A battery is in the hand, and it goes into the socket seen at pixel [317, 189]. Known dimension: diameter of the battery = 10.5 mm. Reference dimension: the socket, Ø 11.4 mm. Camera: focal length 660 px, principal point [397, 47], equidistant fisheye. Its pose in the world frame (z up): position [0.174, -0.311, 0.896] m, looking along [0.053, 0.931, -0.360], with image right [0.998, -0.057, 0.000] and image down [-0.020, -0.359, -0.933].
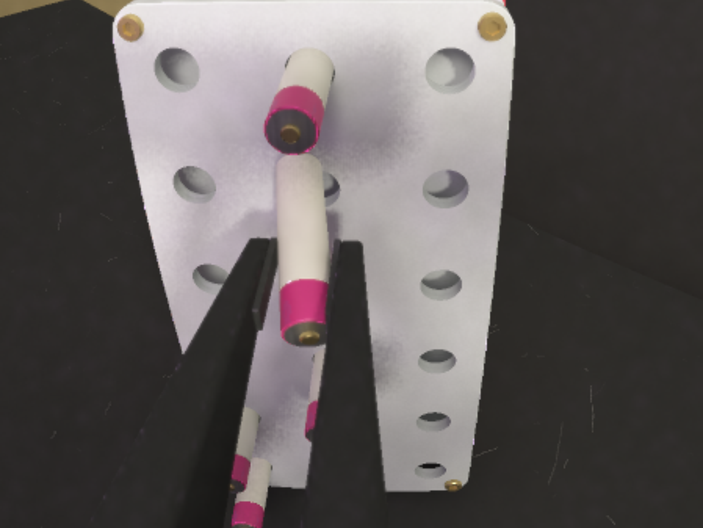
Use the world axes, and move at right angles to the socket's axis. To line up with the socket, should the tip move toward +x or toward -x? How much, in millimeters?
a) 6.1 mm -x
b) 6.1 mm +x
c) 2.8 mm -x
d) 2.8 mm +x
d

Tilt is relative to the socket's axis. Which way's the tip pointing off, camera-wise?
Toward the camera.

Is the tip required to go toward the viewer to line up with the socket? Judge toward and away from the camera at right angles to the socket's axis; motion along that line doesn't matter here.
No

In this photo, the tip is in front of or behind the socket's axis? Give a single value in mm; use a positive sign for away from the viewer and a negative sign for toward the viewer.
-9.7

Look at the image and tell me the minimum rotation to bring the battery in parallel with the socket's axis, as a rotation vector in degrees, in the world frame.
[-14, 1, -8]

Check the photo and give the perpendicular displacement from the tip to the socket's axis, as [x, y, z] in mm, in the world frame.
[2.8, -0.2, -10.7]

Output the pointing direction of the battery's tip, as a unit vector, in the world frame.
[-0.09, 0.97, 0.25]

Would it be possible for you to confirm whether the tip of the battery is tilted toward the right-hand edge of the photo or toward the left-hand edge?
It is tilted toward the left-hand edge.

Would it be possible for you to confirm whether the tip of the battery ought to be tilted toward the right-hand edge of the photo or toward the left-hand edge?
It ought to be tilted toward the right-hand edge.
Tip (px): [298, 167]
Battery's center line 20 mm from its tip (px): [302, 235]
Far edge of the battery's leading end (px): [294, 182]
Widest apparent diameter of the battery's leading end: 44 px
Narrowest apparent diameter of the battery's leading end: 31 px
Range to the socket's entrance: 16.3 cm
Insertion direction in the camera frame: [0.00, -0.36, 0.93]
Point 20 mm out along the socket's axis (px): [307, 238]
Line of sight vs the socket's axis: 34 degrees
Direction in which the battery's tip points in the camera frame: [-0.15, -0.57, 0.81]
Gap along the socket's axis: 7.4 mm
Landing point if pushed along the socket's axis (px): [302, 151]
